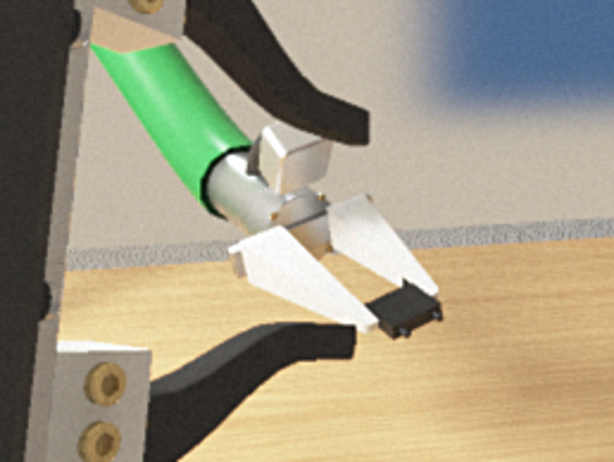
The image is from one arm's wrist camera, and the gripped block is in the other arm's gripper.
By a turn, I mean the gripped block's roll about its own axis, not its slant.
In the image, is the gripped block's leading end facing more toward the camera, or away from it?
Toward
